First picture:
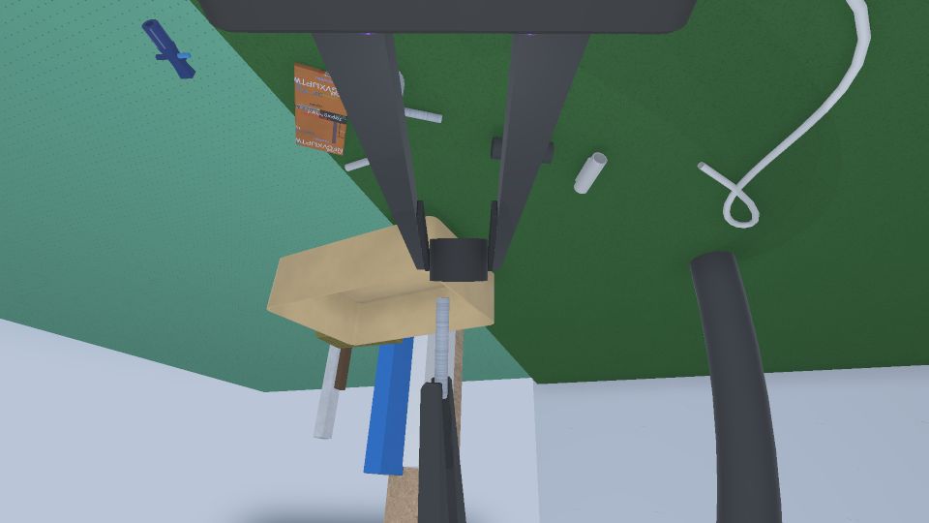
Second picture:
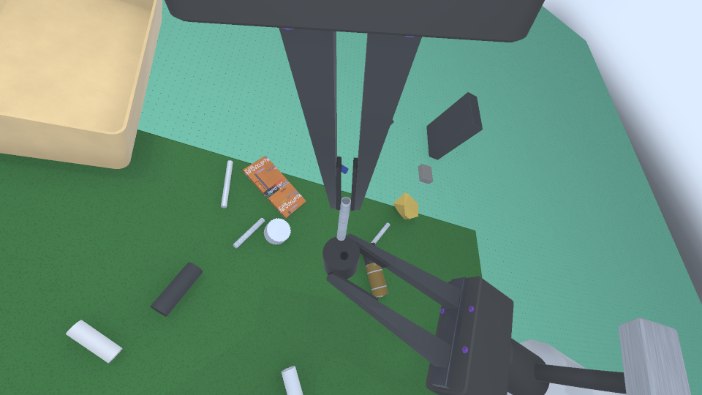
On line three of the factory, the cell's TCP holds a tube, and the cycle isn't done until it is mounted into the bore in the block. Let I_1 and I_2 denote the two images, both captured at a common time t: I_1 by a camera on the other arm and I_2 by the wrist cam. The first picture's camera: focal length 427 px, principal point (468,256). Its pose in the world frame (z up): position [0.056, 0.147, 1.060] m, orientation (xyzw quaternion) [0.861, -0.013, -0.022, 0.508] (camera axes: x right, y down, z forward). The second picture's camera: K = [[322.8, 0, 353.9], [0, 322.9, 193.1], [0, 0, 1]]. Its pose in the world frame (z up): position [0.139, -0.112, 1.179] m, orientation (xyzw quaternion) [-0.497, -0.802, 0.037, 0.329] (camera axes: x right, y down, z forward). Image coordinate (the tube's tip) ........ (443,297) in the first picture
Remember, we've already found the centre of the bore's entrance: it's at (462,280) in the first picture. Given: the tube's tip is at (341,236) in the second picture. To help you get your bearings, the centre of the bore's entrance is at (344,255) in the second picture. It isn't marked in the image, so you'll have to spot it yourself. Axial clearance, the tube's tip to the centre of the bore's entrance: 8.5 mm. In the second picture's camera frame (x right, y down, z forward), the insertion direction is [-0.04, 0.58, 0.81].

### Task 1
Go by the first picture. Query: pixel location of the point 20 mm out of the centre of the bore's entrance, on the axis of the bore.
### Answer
(462,323)
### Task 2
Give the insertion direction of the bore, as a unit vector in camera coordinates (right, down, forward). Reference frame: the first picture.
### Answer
[0.00, -1.00, 0.01]
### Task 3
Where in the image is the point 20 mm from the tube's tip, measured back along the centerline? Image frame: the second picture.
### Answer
(343,223)
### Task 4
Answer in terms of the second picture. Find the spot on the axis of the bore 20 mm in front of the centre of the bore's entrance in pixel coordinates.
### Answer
(344,243)
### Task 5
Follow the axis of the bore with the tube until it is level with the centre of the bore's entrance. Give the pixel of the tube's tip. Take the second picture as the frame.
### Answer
(341,242)
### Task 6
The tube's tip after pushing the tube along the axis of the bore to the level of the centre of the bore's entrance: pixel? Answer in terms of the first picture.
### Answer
(443,280)
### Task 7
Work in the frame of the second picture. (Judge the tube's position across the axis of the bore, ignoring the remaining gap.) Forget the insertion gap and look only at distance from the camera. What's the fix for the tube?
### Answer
Move it toward the camera.
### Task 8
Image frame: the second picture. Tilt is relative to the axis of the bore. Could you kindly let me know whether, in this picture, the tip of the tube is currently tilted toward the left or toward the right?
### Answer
The tip is tilted toward the left.
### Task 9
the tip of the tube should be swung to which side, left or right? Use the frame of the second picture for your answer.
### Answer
right
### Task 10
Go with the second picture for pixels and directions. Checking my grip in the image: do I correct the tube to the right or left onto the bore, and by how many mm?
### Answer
Right, 3 mm
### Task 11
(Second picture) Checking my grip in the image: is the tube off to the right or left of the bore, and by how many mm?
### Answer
Left, 3 mm
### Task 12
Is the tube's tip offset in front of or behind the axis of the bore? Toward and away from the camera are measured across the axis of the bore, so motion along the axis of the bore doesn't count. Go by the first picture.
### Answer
behind
